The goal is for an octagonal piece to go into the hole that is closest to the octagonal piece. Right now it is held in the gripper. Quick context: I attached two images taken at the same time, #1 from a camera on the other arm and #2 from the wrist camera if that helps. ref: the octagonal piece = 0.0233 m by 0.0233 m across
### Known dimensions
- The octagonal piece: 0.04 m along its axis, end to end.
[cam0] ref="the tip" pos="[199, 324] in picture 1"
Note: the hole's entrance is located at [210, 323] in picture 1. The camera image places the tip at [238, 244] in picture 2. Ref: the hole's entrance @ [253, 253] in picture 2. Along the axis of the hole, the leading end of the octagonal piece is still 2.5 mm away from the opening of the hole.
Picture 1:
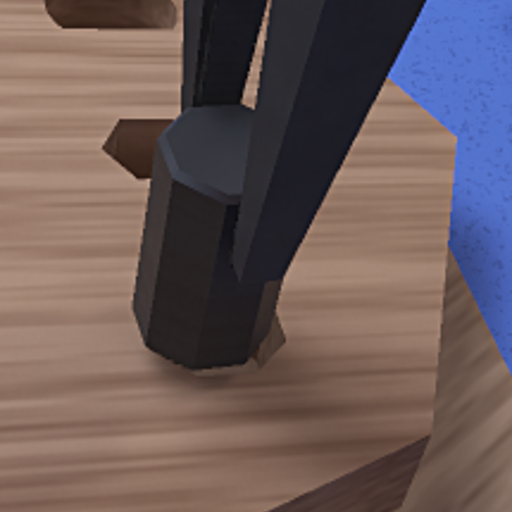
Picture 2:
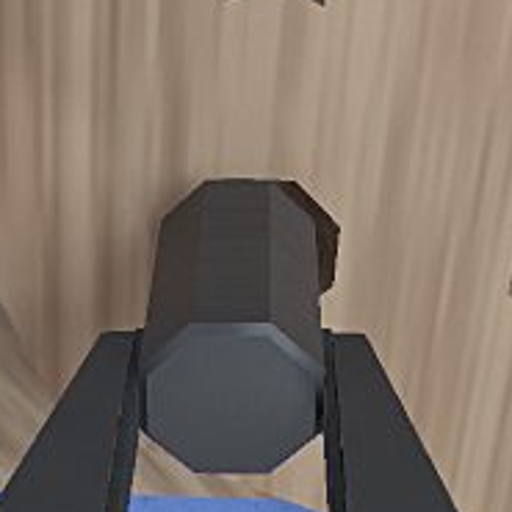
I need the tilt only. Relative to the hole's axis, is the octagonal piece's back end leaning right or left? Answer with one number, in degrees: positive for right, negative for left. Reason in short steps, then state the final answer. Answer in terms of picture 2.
Tip at [238, 244]
30 mm back along its center line: [233, 357]
If it were straight, that would be at [241, 361]
The difference has a component of 8.3 px left
At about 7.53 px/mm, that's 8.3 / 7.53 = 1.1 mm
Its back end leans asin(1.1 / 30) = 2° that way, so its tip points right
=> -2

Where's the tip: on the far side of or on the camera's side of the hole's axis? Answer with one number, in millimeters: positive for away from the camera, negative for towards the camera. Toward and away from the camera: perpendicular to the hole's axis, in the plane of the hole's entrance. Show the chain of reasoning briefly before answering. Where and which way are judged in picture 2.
Picture 2: tip at [238, 244], hole at [253, 253]
Picture 1: tip at [199, 324], hole at [210, 323]
Let g be the gap along the axis, d the offset away from picture 2's camera, and s the offset to the right in picture 2
s ≈ -2.4 mm
In picture 2 it looks -1.5 mm out along the axis: 0.52 g + 0.85 d + 0.01 s = -1.5
In picture 1 it looks -1.9 mm across the axis (right is positive): 0.89 d - 0.46 s = -1.9
Solving: g = 2.7 mm, d = -3.4 mm
=> -3.4

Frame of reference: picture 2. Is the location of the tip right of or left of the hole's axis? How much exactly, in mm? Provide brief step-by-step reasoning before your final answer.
Tip at [238, 244], hole at [253, 253]
Gap along the axis ≈ 2.5 mm
Pushed straight in, it lands at [237, 235]
Its miss has a component of 15.1 px left
Scale that way ≈ 6.38 px/mm
Offset = 15.1 / 6.38 = 2.4 mm
=> left, 2.4 mm
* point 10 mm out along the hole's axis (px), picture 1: [219, 282]
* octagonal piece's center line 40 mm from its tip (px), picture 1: [235, 149]
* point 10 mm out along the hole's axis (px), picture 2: [255, 288]
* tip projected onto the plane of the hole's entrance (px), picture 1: [197, 334]

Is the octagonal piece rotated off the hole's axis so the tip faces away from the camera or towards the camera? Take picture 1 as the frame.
away

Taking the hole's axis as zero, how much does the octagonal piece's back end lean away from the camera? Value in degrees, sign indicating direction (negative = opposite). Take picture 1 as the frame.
-2
